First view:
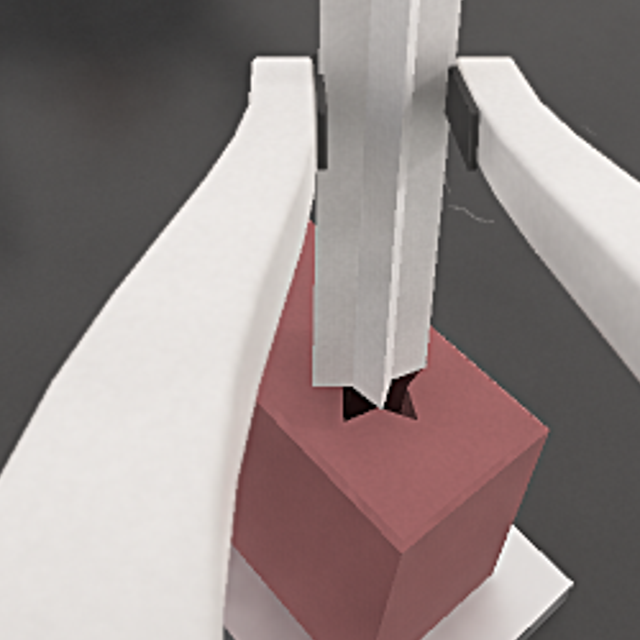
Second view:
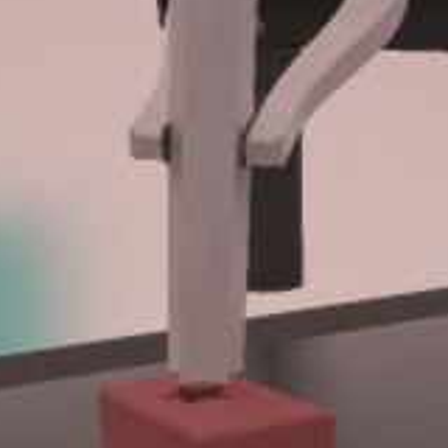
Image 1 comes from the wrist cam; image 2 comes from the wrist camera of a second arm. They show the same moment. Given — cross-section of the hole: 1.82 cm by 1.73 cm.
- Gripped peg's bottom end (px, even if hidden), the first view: (363,367)
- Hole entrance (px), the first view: (373,378)
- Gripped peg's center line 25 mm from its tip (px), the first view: (370,240)
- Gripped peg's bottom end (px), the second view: (205,377)
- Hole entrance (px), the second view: (196,394)
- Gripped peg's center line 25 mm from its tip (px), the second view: (207,267)
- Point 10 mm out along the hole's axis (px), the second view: (193,350)
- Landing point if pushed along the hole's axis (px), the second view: (205,393)
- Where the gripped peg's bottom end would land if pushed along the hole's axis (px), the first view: (360,382)

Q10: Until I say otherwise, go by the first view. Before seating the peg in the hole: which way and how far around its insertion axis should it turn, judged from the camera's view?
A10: counterclockwise 28°

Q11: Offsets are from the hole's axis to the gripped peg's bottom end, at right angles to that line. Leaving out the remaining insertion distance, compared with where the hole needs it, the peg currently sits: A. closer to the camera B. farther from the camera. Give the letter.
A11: A

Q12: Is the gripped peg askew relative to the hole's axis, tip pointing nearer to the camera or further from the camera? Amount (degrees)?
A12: 3° nearer

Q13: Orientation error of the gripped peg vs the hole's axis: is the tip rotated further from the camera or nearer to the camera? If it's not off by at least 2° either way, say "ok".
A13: Nearer

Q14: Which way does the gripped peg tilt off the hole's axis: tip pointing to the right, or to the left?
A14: Right

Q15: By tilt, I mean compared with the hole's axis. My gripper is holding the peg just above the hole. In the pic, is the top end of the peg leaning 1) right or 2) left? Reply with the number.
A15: 2

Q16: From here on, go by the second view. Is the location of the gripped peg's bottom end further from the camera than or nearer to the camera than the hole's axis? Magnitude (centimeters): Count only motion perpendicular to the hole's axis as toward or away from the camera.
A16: 0.0 cm
